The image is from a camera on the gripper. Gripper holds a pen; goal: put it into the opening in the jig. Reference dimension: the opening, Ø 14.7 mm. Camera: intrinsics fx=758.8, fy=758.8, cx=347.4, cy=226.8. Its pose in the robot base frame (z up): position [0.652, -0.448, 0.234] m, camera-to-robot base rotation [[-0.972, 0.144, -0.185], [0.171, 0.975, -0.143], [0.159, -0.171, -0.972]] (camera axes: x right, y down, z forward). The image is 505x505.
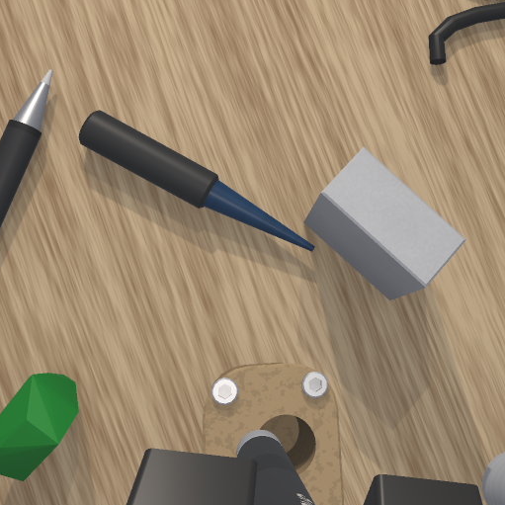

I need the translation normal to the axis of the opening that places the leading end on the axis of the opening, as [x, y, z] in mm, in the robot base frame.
[-6.8, 2.0, 0.0]

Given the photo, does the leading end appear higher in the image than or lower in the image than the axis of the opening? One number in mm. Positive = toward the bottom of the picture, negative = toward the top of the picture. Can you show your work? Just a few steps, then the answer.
Leading end at (259, 452), opening at (285, 446)
Gap along the axis ≈ 18.8 mm
Pushed straight in, it lands at (255, 443)
Its miss has a component of 3.6 px toward the top of the picture
Scale that way ≈ 4.38 px/mm
Offset = 3.6 / 4.38 = 0.8 mm
So: -0.8

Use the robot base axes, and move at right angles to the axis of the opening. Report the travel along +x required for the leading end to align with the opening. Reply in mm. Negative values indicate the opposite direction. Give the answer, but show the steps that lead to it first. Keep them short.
Move right ≈ 7.0 mm, along [-0.98, 0.17, 0.00]
Move toward the bottom of the picture ≈ 0.8 mm, along [0.17, 0.98, 0.00]
x: 7.0 × -0.98 + 0.8 × 0.17 = -6.7 mm
So: -6.7

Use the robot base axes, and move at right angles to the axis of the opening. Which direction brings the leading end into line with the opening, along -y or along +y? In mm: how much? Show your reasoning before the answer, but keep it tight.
Move right ≈ 7.0 mm, along [-0.98, 0.17, 0.00]
Move toward the bottom of the picture ≈ 0.8 mm, along [0.17, 0.98, 0.00]
y: 7.0 × 0.17 + 0.8 × 0.98 = 2.0 mm
So: 2.0 mm +y

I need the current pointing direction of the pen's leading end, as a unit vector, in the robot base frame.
[-0.01, 0.00, -1.00]

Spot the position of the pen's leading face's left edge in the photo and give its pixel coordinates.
(240, 453)

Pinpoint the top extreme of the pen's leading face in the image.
(259, 434)

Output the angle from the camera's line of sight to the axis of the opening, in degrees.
8

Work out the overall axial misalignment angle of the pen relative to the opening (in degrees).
1
